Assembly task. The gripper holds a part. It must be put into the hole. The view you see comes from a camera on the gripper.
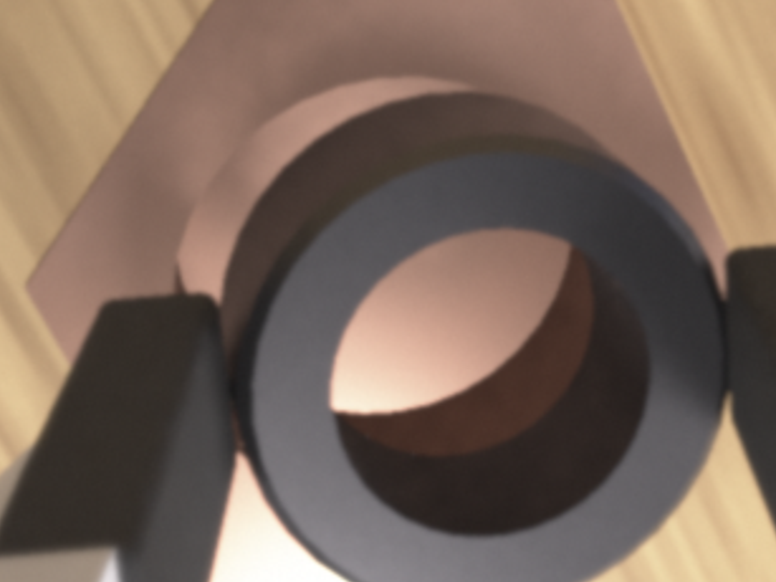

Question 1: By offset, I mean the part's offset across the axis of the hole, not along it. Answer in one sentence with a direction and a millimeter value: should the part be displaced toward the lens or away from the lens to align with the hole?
It should be displaced 1.2 mm toward the lens.
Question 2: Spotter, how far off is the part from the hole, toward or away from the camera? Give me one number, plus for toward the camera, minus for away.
-1.2 mm
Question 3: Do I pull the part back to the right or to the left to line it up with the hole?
left
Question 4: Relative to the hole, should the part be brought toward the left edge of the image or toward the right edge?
It should be brought toward the left edge.
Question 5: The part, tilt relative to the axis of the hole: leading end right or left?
left
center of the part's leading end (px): [450, 317]
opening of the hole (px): [404, 301]
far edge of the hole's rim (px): [479, 495]
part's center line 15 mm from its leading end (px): [492, 384]
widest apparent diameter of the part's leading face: 461 px
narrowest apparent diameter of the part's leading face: 428 px
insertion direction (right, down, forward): [-0.18, -0.27, 0.95]
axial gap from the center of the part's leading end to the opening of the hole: 3.8 mm
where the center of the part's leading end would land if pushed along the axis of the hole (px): [444, 302]
